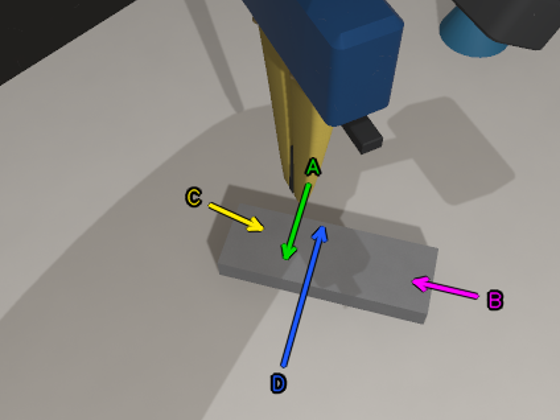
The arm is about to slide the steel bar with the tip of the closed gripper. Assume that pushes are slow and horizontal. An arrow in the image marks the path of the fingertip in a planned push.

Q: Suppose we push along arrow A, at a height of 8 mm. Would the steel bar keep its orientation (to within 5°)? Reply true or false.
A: false
